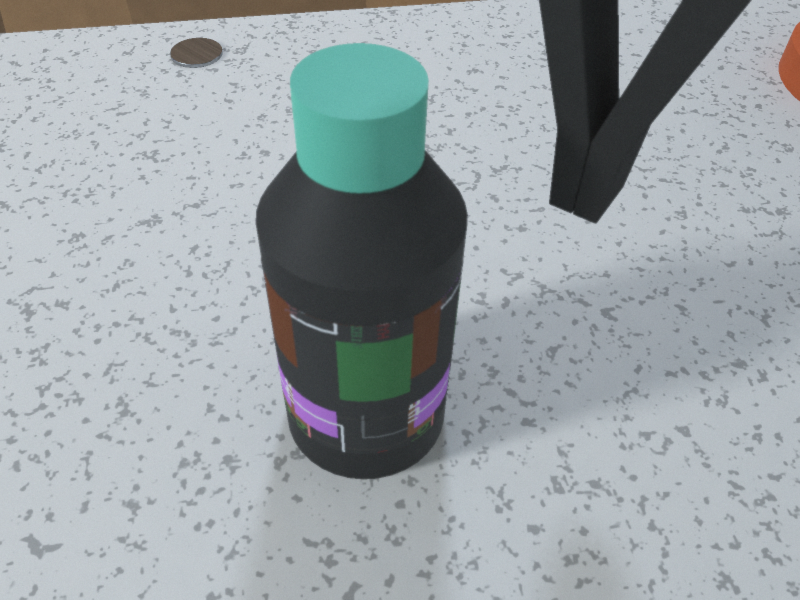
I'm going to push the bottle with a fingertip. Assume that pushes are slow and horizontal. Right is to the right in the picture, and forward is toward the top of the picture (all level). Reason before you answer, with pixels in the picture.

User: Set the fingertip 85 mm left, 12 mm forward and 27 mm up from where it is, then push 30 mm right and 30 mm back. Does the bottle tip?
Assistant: Center of mass: [364, 303]
Path: [251, 72] to [372, 152]
The push is 103 mm up, and the edge of the base is 25 mm past the center of mass.
Tipping takes table friction over about 0.2, and most tables have more.
Answer: Yes.
